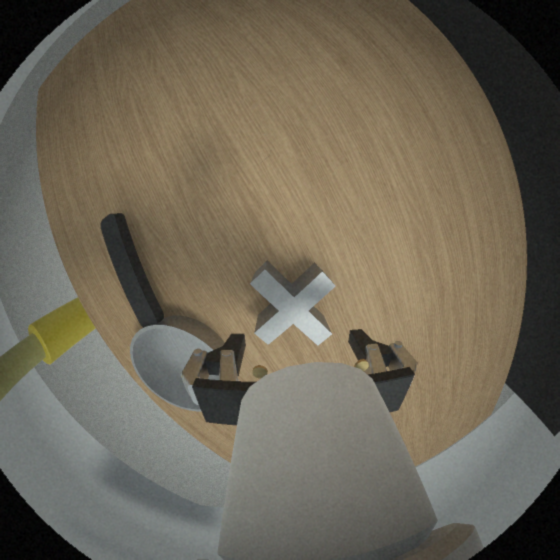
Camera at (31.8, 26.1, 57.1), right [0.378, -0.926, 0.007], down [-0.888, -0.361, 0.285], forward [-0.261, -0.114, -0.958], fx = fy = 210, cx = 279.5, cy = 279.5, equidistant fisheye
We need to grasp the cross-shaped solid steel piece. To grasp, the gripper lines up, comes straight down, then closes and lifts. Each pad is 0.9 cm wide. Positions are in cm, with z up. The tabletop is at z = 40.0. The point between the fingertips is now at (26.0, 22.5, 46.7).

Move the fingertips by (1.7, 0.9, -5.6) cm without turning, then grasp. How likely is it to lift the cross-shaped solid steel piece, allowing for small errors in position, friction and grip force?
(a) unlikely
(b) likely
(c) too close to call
c

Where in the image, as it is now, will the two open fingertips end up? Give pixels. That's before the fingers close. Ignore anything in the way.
(251, 281) and (328, 279)

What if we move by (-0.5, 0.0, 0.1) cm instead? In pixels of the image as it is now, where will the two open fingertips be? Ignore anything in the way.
(242, 347) and (345, 343)

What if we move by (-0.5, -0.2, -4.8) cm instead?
(254, 312) and (330, 310)
